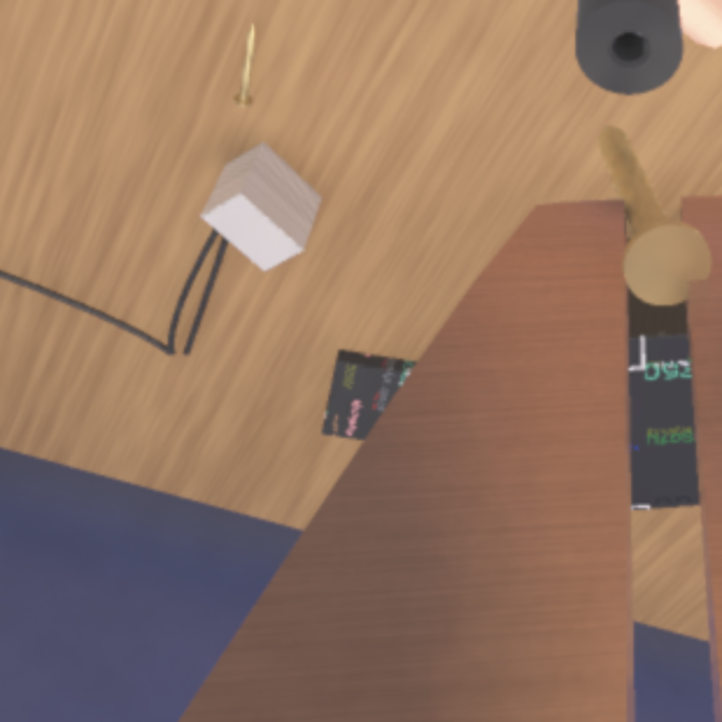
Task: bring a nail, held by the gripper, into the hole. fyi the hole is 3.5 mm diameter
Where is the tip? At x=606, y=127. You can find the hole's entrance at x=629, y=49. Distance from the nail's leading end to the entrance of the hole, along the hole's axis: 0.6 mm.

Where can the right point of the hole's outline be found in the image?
x=646, y=49
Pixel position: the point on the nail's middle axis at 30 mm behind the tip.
x=655, y=237
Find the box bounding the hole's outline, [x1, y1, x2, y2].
[612, 34, 646, 63]
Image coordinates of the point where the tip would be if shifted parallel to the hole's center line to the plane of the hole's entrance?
x=606, y=124
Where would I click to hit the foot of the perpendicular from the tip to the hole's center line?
x=629, y=52
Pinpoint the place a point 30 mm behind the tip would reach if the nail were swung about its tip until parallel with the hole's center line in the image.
x=603, y=323
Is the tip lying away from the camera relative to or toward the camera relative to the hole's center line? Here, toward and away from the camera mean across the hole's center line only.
Away
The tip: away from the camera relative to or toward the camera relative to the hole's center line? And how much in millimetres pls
Away, 10 mm
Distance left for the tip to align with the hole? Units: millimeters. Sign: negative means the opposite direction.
-2
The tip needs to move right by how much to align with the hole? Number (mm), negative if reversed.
+2
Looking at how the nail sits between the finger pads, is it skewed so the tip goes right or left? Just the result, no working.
Left
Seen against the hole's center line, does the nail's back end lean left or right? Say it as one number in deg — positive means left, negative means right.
-8.4
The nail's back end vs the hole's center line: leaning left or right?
Right
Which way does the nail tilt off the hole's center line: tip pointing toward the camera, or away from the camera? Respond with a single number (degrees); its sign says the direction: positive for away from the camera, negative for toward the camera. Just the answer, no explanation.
+16.9
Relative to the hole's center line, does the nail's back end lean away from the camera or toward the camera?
Toward
